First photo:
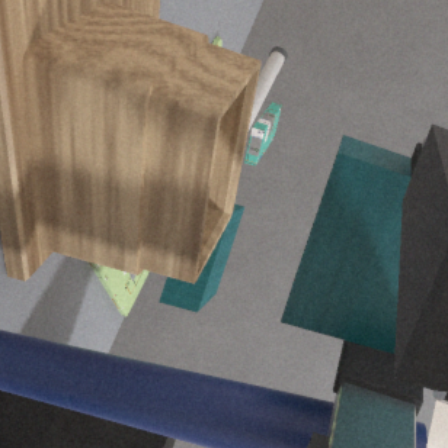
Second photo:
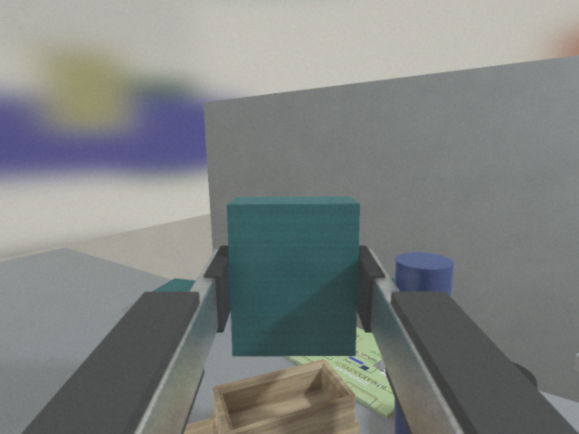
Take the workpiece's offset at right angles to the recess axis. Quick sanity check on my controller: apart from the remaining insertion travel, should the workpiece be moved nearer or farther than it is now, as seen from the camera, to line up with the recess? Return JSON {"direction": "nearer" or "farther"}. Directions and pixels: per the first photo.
{"direction": "farther"}

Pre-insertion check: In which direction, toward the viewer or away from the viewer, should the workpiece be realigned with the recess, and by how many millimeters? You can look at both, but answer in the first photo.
Away from the viewer, 1.0 mm

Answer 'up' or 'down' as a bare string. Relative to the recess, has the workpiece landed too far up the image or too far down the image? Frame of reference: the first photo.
down
